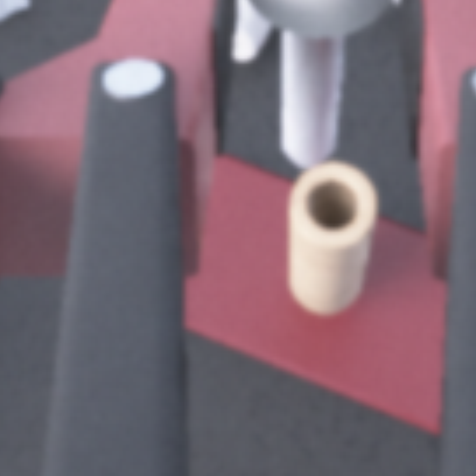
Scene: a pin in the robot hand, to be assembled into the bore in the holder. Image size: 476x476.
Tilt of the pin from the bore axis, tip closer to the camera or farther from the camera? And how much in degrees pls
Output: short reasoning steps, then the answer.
If it were straight, the pin would be seen about 19° from end-on
It's seen about 22° from end-on
Its tail end leans 22 - 19 = 3° farther from the camera, so its tip points closer to the camera
Final answer: closer, 3°

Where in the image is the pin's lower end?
[308, 151]

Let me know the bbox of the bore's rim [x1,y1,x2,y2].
[307, 178, 360, 230]

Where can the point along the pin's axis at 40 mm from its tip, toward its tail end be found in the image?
[315, 18]

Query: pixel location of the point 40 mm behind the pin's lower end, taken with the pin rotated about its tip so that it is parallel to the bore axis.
[314, 34]
